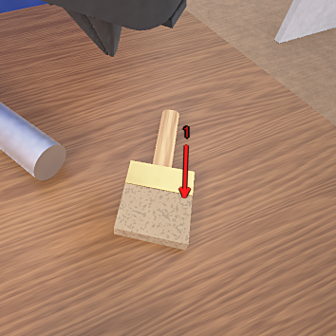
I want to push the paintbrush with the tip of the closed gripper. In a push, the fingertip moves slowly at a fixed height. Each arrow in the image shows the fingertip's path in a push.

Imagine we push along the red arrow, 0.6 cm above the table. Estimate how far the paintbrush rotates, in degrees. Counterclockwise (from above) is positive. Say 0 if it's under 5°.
-24
